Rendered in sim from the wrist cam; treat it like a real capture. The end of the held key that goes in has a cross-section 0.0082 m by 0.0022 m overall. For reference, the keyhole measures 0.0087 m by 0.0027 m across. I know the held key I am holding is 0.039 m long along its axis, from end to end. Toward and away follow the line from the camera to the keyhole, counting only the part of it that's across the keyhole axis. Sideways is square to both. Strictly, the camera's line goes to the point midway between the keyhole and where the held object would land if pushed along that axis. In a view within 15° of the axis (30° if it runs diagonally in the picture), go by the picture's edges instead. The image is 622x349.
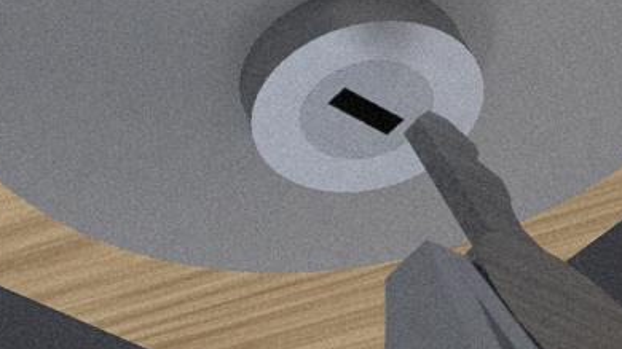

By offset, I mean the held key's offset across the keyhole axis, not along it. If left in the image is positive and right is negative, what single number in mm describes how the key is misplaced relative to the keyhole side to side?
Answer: -5.4 mm
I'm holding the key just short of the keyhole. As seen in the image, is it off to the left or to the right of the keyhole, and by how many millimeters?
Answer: To the right, 5.4 mm
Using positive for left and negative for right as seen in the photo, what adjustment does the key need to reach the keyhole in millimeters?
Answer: +5.4 mm
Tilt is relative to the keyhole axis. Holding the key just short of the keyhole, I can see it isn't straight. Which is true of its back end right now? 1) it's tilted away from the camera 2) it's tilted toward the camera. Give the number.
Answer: 2
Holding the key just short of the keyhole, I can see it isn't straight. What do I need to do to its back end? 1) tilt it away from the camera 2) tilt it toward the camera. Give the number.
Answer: 1
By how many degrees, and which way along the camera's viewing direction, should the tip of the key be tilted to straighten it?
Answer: 3.5° toward the camera
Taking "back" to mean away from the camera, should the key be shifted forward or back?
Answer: back
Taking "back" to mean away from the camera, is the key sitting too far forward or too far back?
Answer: too far forward
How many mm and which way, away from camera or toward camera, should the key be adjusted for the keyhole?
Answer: 1.8 mm away from the camera.
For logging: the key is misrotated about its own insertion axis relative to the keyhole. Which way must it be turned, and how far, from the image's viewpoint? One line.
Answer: clockwise 2.9 degrees
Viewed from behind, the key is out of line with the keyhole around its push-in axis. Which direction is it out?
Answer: Counterclockwise
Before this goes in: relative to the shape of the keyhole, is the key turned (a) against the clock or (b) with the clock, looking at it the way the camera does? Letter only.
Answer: a
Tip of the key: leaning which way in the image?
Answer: Left
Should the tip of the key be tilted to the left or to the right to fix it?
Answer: The tip should be tilted to the right.
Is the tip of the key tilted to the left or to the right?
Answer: The tip is tilted to the left.
